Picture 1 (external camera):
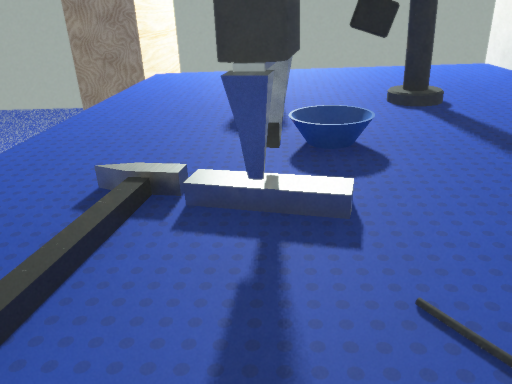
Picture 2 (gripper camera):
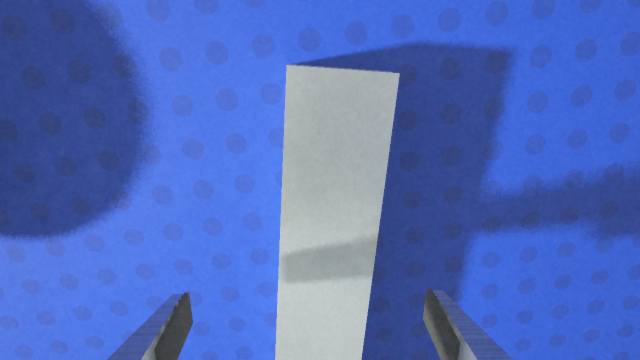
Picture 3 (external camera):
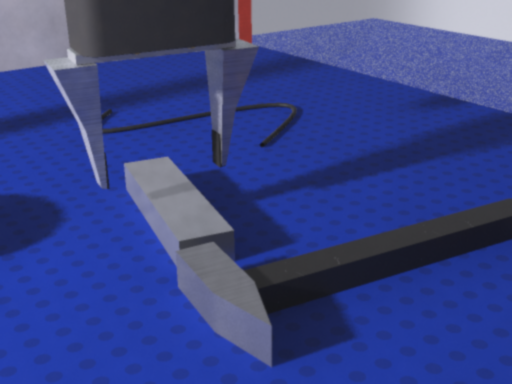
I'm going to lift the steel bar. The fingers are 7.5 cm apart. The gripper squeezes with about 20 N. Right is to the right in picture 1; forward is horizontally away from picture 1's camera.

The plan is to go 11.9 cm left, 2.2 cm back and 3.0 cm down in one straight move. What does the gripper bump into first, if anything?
The steel bar
